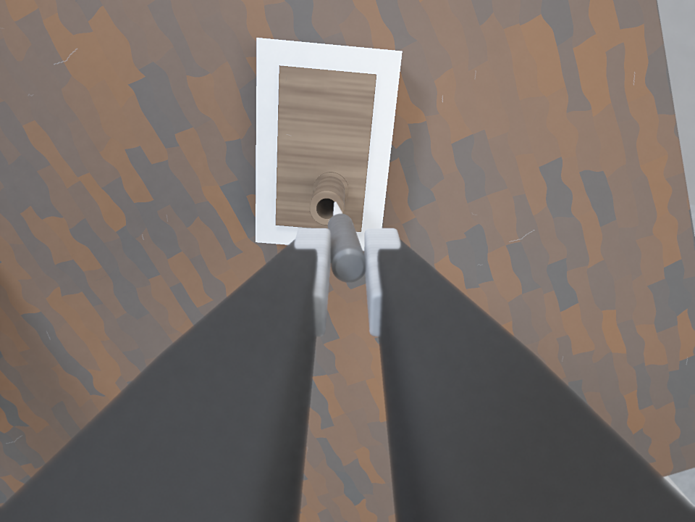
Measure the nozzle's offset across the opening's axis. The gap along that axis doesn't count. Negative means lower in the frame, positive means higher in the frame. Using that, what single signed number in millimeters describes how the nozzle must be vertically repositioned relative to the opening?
-3 mm

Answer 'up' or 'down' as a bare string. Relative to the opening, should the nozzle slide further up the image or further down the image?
down

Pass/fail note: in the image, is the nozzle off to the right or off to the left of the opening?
Off to the right

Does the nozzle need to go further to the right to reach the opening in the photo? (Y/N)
N

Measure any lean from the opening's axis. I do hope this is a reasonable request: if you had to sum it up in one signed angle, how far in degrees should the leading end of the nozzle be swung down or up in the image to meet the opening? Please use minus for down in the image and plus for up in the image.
+2°

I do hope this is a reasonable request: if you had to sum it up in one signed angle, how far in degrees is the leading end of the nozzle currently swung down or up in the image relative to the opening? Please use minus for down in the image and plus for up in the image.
-2°

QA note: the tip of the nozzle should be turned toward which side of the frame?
Right
